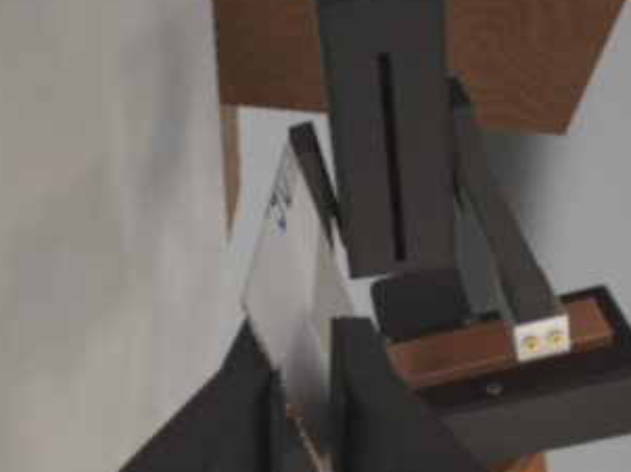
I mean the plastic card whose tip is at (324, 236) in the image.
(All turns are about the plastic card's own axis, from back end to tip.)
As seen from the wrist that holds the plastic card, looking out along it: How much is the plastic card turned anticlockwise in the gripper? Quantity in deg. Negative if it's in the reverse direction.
21

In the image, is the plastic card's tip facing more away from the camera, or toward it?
Away
